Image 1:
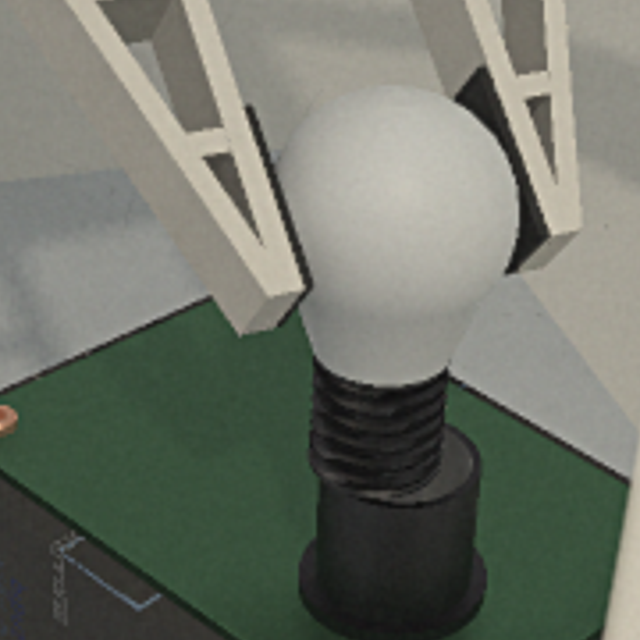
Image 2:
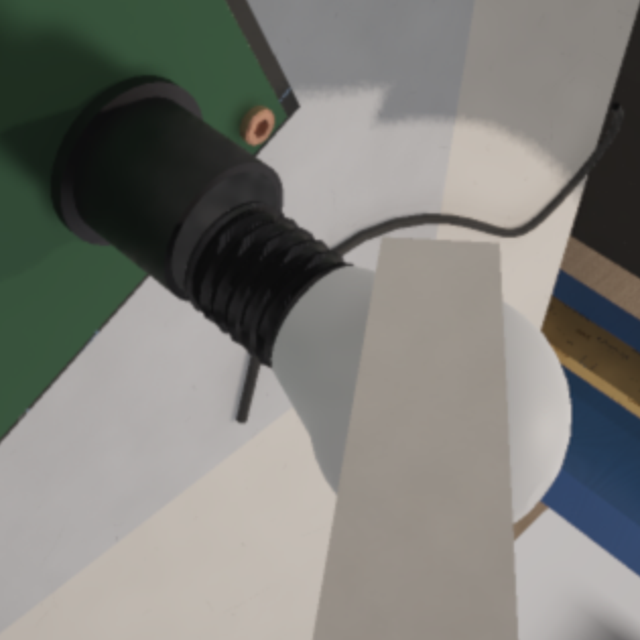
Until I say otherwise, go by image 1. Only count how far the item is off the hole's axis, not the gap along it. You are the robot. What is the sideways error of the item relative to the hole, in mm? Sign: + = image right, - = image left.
-3 mm
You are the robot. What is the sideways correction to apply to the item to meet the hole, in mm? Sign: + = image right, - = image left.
+3 mm
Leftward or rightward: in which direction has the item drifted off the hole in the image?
Leftward
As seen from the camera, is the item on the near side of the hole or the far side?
near
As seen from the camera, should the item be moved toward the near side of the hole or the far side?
far
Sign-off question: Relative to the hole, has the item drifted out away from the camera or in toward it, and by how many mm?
In toward the camera, 2 mm
